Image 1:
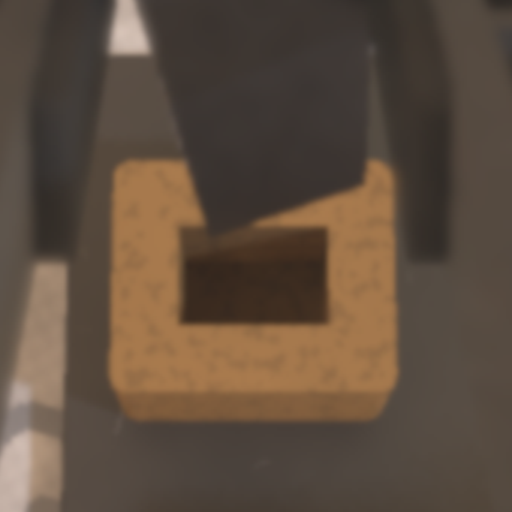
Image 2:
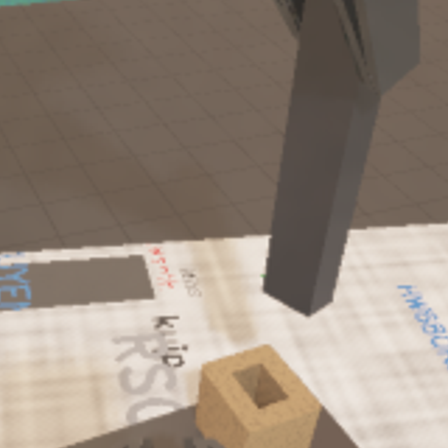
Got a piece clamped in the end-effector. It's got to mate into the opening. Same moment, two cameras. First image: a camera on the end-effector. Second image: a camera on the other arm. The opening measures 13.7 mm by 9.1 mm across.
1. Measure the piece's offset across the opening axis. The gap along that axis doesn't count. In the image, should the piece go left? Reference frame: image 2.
Yes
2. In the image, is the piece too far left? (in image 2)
No
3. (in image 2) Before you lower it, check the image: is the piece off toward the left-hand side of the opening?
No
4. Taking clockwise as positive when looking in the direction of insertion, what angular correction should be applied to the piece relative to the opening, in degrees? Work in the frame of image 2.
19°
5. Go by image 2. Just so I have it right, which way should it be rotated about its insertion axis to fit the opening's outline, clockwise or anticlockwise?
Clockwise
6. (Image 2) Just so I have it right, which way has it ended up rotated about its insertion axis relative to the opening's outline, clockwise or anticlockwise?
Anticlockwise
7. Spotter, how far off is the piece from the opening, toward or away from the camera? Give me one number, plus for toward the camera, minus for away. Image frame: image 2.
-2 mm
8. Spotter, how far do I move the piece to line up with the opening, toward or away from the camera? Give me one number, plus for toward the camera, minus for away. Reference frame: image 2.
+2 mm
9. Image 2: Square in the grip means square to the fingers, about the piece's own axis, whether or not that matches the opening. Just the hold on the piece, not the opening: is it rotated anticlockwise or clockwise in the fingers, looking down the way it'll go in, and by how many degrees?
Anticlockwise, 19°
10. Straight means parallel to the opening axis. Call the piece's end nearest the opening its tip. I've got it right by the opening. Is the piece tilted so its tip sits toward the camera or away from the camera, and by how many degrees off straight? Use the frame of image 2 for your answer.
Tip toward the camera, 2°
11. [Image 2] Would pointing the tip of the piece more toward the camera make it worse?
Yes
